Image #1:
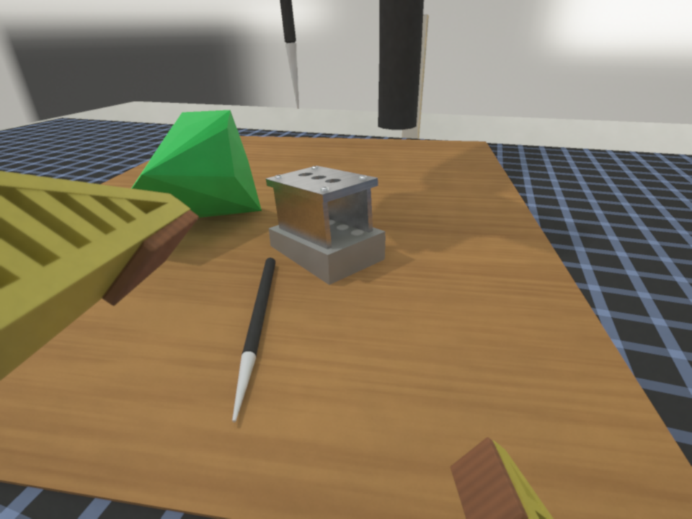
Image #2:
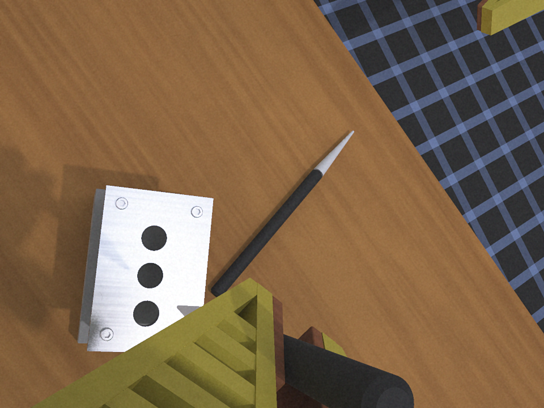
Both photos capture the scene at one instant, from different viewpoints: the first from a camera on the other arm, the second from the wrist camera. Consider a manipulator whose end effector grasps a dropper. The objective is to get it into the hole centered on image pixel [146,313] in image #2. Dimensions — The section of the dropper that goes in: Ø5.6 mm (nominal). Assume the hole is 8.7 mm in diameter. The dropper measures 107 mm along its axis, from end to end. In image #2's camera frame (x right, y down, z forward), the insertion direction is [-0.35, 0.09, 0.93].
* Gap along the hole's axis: 36.0 mm
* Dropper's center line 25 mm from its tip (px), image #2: (198, 316)
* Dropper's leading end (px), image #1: (298, 108)
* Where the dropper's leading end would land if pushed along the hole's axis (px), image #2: (158, 297)

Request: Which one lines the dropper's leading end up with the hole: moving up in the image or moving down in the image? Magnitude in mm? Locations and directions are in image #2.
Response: 5.2 mm down

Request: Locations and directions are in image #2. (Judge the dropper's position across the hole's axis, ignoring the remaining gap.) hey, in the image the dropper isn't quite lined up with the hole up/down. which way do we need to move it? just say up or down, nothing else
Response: down
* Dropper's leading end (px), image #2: (178, 307)

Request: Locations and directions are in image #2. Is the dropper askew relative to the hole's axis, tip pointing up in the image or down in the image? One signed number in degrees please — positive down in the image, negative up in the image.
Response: 0.1
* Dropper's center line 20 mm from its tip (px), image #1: (293, 66)

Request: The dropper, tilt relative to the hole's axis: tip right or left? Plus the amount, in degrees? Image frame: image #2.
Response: 0.1° left

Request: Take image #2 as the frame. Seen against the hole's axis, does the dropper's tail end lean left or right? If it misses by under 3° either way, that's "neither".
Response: neither
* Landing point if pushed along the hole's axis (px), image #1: (306, 177)
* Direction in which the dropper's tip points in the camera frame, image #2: [-0.35, 0.09, 0.93]
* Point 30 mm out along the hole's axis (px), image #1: (299, 119)
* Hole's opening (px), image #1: (305, 174)
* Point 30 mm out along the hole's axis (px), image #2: (160, 324)

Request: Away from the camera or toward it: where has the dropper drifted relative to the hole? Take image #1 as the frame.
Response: Toward it

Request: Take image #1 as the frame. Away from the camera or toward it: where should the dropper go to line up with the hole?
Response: Away from it
